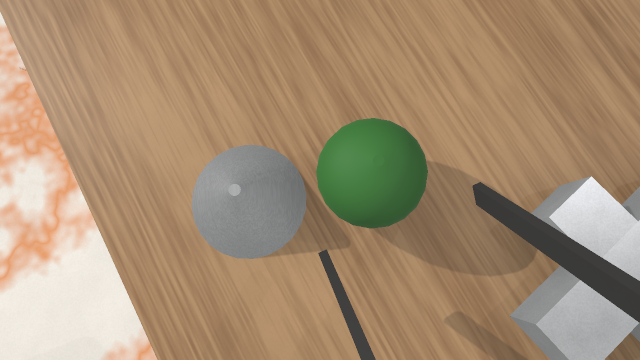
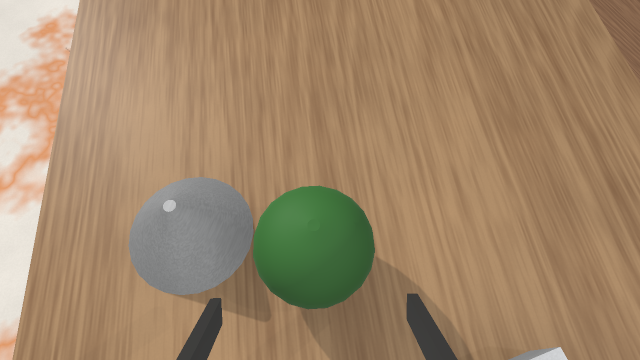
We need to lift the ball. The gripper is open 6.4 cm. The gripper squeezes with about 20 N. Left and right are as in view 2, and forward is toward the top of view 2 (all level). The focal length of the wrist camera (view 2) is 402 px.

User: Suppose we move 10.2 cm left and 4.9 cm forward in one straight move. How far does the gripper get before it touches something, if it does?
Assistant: About 2.4 cm

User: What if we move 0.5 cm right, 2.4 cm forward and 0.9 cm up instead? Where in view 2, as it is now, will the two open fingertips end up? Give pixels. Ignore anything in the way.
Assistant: [237, 236] and [417, 232]

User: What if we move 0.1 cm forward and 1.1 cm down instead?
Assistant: [229, 311] and [399, 307]

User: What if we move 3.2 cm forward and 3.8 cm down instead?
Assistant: [246, 250] and [383, 247]
